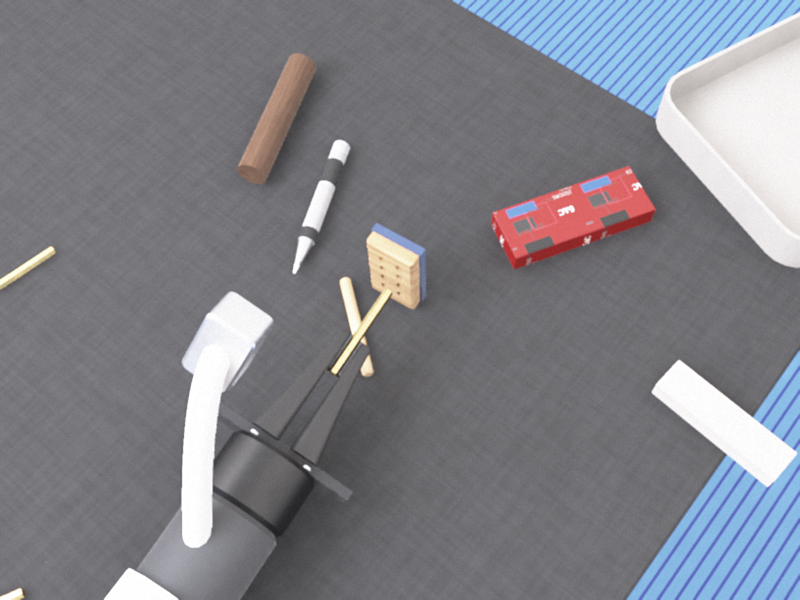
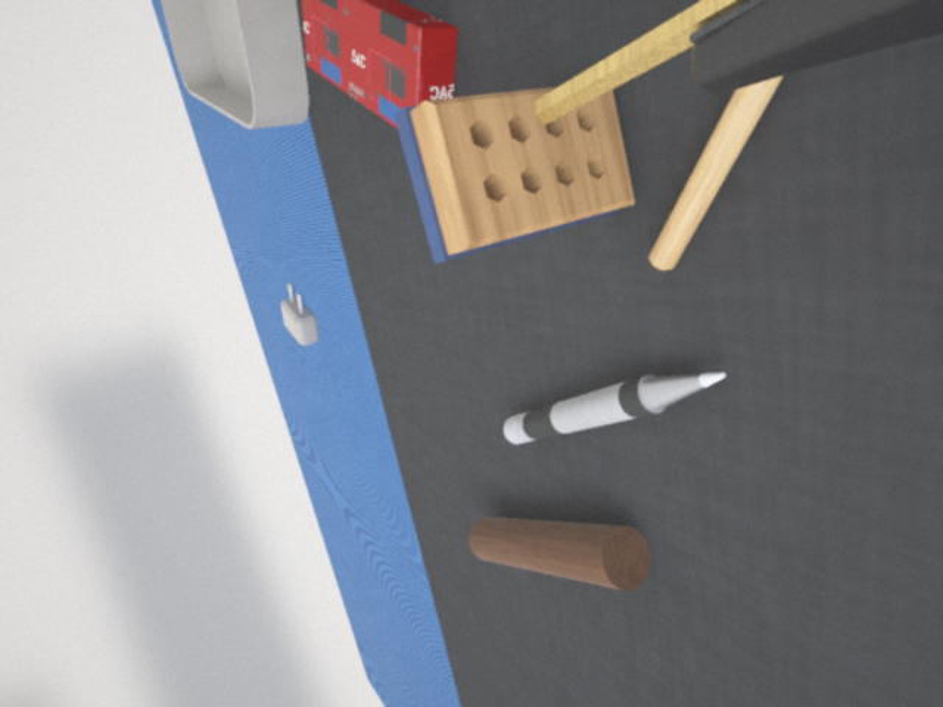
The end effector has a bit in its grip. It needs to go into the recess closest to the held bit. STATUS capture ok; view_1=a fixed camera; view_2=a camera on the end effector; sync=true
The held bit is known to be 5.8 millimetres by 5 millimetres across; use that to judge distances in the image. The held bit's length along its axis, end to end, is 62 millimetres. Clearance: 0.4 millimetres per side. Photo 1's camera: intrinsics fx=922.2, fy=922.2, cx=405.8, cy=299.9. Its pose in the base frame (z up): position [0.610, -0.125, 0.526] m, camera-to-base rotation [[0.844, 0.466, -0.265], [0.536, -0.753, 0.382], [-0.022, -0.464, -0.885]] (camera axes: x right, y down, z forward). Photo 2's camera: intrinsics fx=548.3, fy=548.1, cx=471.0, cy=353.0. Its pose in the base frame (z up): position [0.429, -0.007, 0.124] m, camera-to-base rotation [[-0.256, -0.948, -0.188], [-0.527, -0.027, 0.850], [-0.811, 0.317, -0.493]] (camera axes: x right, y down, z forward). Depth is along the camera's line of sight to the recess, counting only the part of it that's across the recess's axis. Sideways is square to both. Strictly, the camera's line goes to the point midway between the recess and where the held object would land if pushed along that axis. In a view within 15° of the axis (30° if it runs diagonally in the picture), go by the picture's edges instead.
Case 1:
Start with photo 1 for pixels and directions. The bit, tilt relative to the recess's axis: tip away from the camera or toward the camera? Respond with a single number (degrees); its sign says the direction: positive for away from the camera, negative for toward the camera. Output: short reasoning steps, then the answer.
Tip at (389, 290)
50 mm back along its center line: (343, 357)
If it were straight, that would be at (342, 355)
The difference has a component of 0.5 px away from the camera
At about 0.52 px/mm, that's 0.5 / 0.52 = 1.0 mm
Its tail end leans asin(1.0 / 50) = 1° that way, so its tip points toward the camera
=> -1
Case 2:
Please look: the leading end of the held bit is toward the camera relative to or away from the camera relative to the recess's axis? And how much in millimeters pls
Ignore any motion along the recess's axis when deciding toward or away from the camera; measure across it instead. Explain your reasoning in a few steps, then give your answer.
Photo 1: tip at (389, 290), recess at (399, 278)
Photo 2: tip at (544, 111), recess at (519, 129)
Let g be the gap along the axis, d the offset away from photo 1's camera, and s the offset to the right in photo 1
s ≈ -0.8 mm
In photo 1 it looks 10.1 mm out along the axis: 0.92 g + 0.4 d = 10.1
In photo 2 it looks -0.8 mm across the axis (down is positive): 0.53 d - 0.85 s = -0.8
Solving: g = 12.2 mm, d = -2.8 mm
=> 2.8 mm toward
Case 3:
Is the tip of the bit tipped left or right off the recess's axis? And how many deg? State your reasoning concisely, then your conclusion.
Tip at (389, 290)
50 mm back along its center line: (343, 357)
If it were straight, that would be at (342, 355)
The difference has a component of 2.3 px right
At about 1.72 px/mm, that's 2.3 / 1.72 = 1.3 mm
Its tail end leans asin(1.3 / 50) = 1° that way, so its tip points left
=> 1° left
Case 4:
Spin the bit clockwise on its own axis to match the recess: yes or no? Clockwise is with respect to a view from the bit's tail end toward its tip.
no
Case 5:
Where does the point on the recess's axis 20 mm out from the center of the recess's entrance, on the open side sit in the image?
(382, 302)
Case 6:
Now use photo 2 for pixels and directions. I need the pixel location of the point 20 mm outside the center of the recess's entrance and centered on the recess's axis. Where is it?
(579, 97)
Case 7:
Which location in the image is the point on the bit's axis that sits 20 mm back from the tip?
(616, 70)
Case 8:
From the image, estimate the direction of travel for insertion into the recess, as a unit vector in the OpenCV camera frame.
[-0.53, -0.03, 0.85]
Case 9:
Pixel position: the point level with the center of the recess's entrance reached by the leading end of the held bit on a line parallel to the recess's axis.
(510, 129)
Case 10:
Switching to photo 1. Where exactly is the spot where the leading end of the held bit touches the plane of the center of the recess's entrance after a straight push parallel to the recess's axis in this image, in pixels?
(399, 275)
